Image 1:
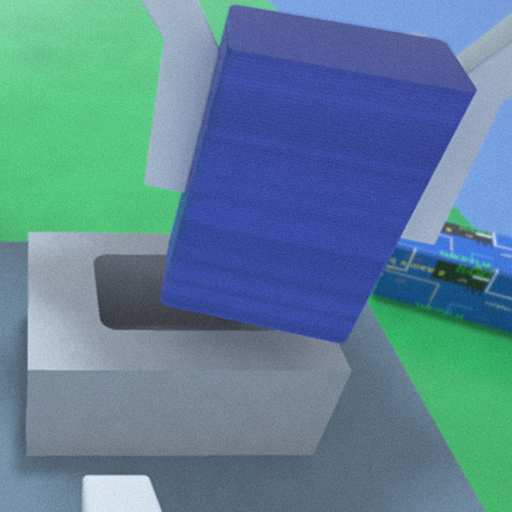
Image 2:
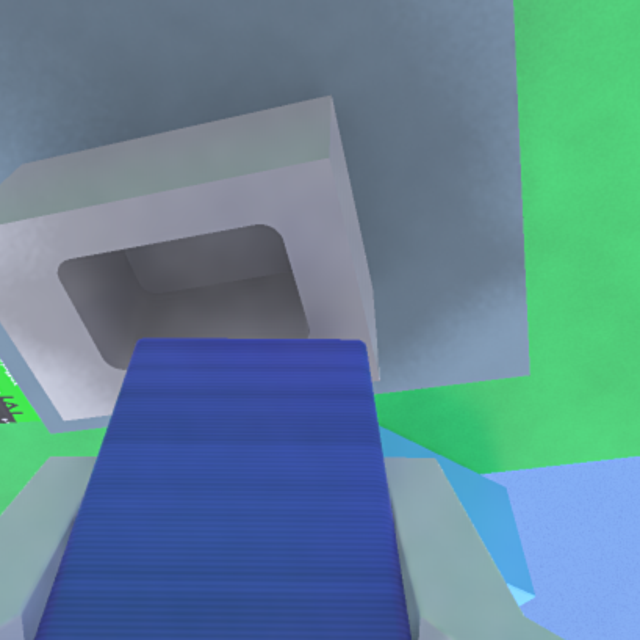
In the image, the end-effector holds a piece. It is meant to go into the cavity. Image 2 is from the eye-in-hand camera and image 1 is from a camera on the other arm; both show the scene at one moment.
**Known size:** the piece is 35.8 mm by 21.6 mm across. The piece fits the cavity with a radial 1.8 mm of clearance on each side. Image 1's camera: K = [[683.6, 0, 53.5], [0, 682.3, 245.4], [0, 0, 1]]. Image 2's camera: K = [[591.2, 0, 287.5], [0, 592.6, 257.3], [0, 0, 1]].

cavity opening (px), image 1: (183, 290)
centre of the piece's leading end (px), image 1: (251, 288)
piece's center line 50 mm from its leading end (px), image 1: (339, 53)
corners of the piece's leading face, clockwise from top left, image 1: (168, 239), (335, 274), (347, 345), (159, 304)
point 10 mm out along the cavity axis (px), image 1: (190, 255)
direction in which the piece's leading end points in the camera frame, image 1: [-0.10, 0.78, 0.62]
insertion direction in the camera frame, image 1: [-0.03, 0.78, 0.62]
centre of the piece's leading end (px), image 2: (252, 389)
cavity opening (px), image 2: (185, 304)
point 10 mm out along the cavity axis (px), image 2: (171, 342)
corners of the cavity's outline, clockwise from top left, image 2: (49, 262), (277, 220), (313, 343), (110, 372)
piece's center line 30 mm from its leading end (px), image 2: (237, 570)
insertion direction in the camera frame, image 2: [0.07, -0.55, 0.83]
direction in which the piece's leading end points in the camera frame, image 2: [0.01, -0.53, 0.85]
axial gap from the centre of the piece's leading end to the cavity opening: 10.8 mm
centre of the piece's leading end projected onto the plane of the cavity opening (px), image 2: (260, 345)
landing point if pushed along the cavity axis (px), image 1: (240, 326)

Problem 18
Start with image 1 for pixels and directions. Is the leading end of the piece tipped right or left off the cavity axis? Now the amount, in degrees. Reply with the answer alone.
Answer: left, 3.4 degrees

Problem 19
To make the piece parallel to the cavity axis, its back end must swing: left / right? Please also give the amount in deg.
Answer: left, 3.4 degrees

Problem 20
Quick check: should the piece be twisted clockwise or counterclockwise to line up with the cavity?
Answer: counterclockwise

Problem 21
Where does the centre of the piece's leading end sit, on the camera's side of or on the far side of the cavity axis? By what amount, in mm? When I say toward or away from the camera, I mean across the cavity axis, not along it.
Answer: camera's side, 7.0 mm

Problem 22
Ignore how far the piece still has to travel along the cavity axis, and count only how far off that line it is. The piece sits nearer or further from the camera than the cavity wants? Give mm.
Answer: Nearer, 7.0 mm.

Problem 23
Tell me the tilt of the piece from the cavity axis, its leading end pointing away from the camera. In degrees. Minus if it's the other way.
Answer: -1.3

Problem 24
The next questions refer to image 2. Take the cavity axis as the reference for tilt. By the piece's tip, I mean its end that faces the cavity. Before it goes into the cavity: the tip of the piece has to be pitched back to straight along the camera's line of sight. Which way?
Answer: Toward the lens

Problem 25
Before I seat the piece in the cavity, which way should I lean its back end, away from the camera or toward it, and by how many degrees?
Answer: Away from the camera, by 1.8 degrees.
